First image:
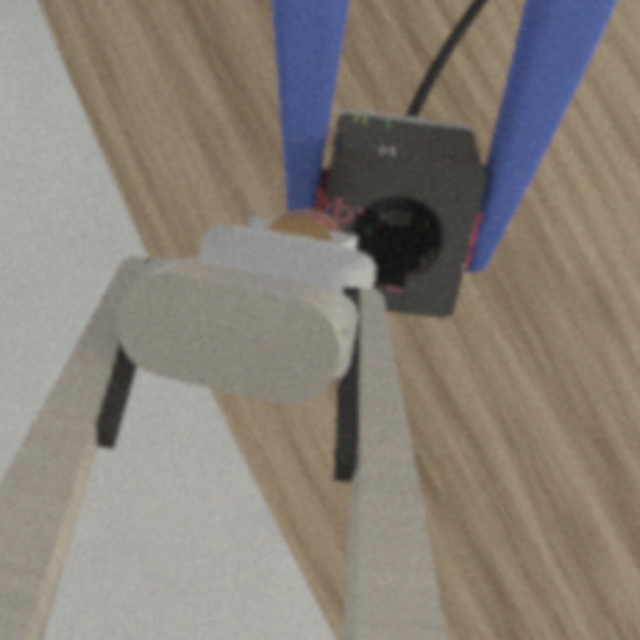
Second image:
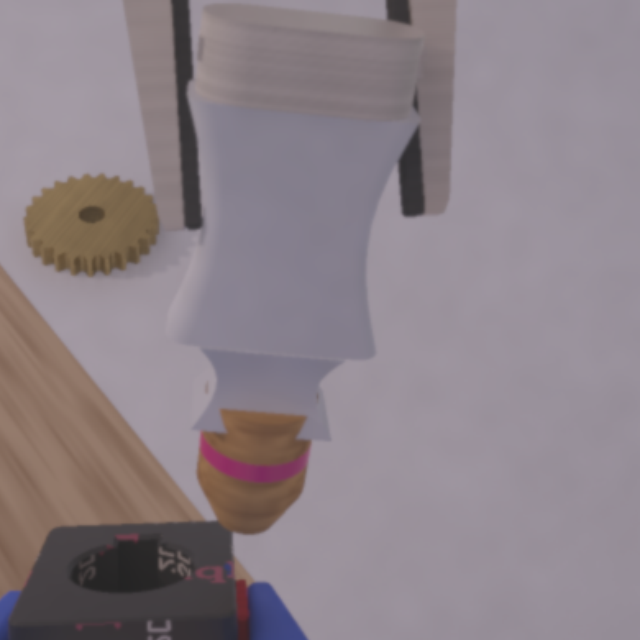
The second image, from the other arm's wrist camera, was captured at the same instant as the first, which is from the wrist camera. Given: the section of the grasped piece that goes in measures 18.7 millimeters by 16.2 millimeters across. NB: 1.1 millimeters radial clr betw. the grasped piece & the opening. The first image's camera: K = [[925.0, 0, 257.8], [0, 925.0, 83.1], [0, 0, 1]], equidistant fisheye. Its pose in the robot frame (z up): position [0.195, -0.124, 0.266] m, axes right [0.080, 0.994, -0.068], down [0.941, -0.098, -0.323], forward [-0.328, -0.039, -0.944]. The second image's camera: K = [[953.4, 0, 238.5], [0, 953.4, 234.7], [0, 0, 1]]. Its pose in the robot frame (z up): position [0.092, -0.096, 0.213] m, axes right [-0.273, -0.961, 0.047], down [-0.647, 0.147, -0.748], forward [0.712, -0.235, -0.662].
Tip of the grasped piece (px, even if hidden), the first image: (310,246)
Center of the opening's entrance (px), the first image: (396,239)
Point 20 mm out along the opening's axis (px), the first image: (399,291)
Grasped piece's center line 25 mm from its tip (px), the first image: (290,267)
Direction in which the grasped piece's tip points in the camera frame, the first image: [0.19, 0.02, 0.98]
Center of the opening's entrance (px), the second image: (132,564)
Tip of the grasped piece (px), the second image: (245,514)
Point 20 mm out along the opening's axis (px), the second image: (128,434)
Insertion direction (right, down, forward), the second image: [0.03, 1.00, 0.06]
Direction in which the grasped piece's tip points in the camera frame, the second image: [-0.11, 0.91, 0.39]
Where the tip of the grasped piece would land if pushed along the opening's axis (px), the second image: (246,559)
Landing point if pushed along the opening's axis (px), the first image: (312,229)

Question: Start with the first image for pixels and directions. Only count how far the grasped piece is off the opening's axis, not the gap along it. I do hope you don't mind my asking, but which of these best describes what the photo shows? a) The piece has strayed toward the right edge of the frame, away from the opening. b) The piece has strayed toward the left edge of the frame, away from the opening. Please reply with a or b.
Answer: b

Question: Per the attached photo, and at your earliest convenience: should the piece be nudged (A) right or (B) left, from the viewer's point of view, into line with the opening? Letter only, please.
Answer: A

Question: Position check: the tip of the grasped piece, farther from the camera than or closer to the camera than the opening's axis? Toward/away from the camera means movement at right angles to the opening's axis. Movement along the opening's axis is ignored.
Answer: Closer

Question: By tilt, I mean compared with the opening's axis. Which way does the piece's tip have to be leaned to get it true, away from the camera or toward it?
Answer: Toward

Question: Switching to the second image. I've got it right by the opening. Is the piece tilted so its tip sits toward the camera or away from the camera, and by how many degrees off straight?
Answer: Tip away from the camera, 20.2°

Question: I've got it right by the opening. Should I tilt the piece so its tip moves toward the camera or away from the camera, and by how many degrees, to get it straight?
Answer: Tip toward the camera, 20.2°
